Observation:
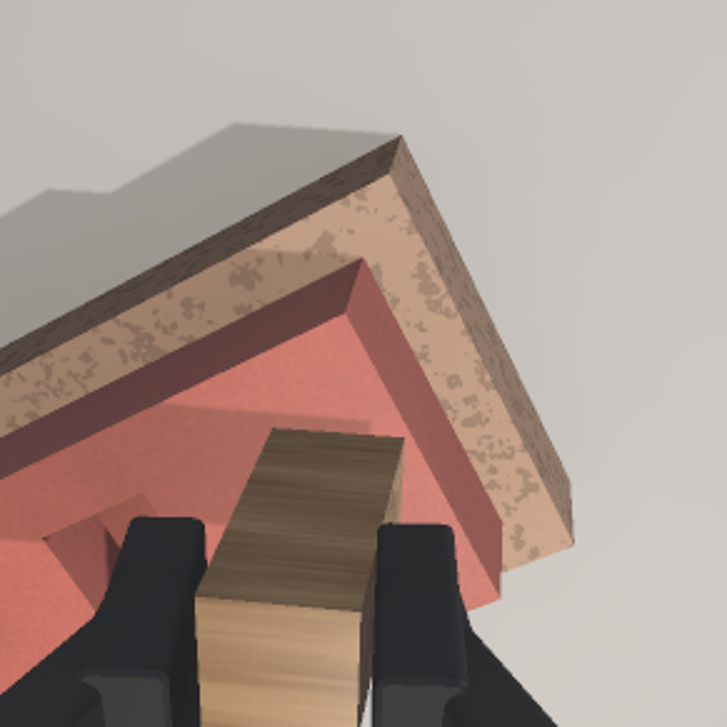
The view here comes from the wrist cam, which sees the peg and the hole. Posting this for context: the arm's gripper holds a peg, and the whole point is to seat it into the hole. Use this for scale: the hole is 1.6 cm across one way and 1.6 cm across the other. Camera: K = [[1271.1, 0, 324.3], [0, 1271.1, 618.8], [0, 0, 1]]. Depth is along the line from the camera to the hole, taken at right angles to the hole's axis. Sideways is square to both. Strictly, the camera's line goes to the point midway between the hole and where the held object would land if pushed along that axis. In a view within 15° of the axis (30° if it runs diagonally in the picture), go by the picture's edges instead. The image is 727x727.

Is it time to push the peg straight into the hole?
No. Twist the peg 29 degrees counterclockwise, as seen from its back end. Shift the peg 21.2 mm left and 23.4 mm farther from the camera. Then slide it straight in.

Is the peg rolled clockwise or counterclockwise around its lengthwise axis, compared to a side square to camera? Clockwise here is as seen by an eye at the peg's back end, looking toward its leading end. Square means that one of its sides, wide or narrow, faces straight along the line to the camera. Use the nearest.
Counterclockwise

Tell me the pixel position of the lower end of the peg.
[337, 492]

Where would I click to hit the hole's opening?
[125, 564]

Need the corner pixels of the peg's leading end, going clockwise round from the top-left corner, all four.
[272, 427], [404, 437], [398, 554], [273, 543]

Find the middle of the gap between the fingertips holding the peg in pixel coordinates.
[291, 619]

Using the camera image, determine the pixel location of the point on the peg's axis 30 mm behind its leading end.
[291, 629]

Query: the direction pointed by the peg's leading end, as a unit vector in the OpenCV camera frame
[0.16, -0.54, 0.83]

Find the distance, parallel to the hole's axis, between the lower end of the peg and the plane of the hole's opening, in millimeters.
3.6 mm

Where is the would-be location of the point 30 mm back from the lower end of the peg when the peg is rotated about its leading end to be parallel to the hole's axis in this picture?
[300, 635]

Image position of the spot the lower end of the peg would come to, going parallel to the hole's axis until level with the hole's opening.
[340, 478]
